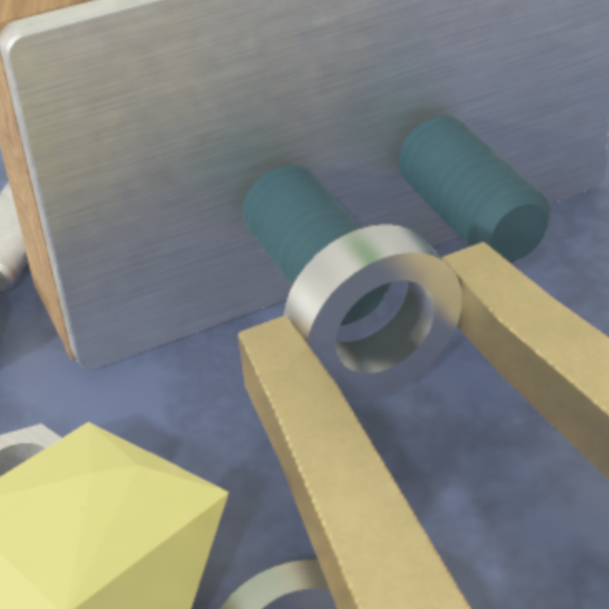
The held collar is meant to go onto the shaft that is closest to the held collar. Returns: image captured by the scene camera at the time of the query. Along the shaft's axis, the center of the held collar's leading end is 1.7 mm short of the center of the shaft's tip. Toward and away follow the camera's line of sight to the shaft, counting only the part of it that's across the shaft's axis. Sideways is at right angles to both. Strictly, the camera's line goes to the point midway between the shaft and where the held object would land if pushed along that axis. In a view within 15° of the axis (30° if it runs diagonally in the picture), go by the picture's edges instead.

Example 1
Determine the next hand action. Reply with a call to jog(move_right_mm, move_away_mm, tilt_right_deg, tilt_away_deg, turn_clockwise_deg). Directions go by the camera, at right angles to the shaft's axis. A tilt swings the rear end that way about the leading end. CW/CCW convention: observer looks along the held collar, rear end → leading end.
jog(-0.3, 0.1, 0, 0, 0)
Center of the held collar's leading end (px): (361, 297)
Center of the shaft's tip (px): (355, 293)
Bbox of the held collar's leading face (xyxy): [282, 224, 435, 367]
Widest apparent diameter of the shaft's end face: 71 px
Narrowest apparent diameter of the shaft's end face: 50 px
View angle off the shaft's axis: 45°
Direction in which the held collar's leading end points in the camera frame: [-0.47, -0.49, 0.74]
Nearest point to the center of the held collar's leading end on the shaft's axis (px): (360, 298)
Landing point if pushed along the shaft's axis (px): (356, 292)
